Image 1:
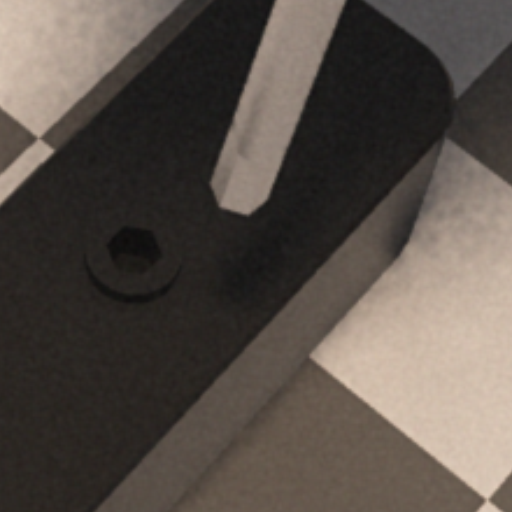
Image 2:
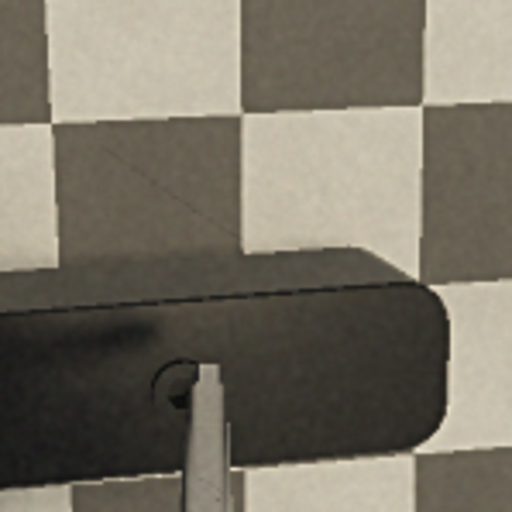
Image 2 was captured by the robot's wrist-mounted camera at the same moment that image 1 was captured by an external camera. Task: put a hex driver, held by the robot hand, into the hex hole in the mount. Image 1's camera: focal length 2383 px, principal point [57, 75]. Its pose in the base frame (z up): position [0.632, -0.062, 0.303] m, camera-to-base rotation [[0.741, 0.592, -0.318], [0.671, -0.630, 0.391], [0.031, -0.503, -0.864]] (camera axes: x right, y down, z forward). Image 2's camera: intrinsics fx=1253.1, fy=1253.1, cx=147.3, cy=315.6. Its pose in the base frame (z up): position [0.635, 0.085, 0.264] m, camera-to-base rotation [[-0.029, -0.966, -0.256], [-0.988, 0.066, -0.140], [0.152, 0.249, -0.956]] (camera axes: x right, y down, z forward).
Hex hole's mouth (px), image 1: [133, 250]
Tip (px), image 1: [237, 193]
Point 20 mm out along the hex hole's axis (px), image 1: [144, 174]
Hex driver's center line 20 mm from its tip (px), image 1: [280, 81]
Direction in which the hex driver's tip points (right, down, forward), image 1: [-0.16, 0.63, 0.76]
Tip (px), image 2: [208, 379]
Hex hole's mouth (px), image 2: [184, 393]
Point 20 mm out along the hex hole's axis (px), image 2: [204, 428]
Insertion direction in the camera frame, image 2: [-0.15, -0.25, 0.96]
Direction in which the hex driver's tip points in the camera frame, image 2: [0.05, -0.26, 0.96]
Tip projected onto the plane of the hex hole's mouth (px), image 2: [177, 332]
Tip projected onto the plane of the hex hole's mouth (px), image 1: [214, 306]

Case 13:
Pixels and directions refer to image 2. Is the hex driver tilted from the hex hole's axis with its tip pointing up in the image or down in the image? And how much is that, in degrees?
1° up

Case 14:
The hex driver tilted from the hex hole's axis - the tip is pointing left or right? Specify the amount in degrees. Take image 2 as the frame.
12° right

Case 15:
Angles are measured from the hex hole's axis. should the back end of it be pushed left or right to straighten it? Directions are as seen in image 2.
right

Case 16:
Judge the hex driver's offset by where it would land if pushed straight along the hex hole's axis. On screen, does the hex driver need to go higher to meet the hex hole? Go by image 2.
No

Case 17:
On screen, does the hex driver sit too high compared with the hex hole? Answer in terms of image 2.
Yes
